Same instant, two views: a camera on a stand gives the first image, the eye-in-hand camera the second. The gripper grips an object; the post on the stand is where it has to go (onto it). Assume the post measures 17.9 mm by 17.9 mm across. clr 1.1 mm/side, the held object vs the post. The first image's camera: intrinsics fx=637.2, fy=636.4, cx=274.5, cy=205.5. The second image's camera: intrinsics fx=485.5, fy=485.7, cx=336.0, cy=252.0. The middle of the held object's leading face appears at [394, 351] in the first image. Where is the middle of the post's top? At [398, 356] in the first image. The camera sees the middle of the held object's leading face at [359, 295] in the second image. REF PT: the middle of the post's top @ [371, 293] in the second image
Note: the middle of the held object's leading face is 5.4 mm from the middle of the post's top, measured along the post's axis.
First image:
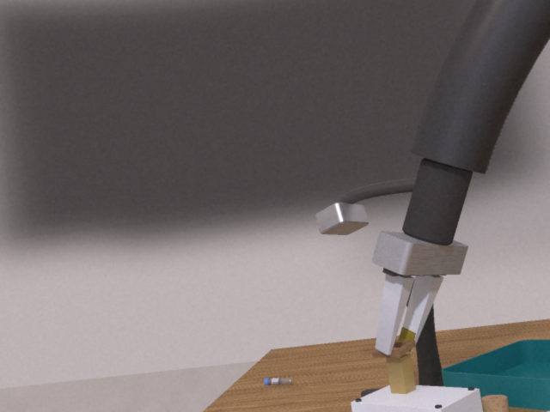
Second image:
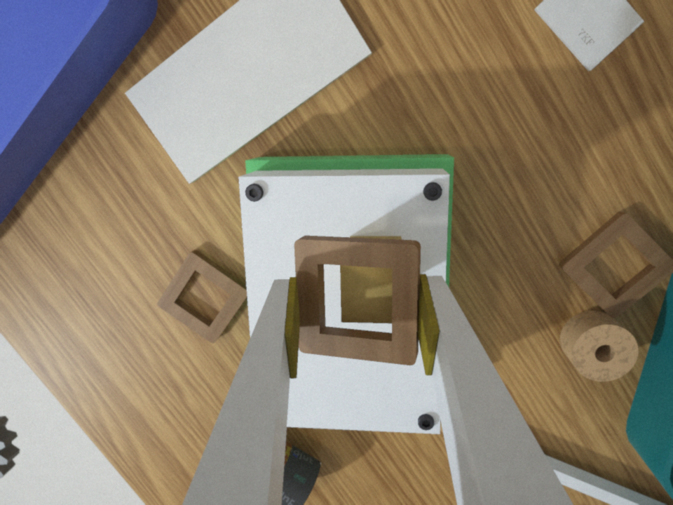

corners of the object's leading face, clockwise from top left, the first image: [372, 357], [389, 345], [416, 345], [399, 358]
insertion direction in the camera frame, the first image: [0.14, 0.99, -0.07]
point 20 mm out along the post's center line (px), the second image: [368, 321]
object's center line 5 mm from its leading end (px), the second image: [354, 302]
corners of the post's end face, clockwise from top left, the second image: [339, 263], [403, 264], [403, 323], [341, 322]
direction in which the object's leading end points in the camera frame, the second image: [0.28, -0.25, 0.93]
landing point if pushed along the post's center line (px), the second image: [360, 289]
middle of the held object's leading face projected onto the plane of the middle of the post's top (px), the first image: [395, 356]
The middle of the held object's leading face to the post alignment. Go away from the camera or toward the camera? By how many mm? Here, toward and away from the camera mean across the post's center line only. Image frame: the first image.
1.9 mm away
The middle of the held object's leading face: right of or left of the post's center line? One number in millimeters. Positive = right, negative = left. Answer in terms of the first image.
-2.9
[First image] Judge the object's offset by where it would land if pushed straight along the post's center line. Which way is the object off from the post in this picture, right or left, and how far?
Left, 2.9 mm
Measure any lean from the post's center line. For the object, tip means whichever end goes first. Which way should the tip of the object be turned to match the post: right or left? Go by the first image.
Left
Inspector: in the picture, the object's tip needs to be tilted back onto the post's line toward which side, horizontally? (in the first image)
Left
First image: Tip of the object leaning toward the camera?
No
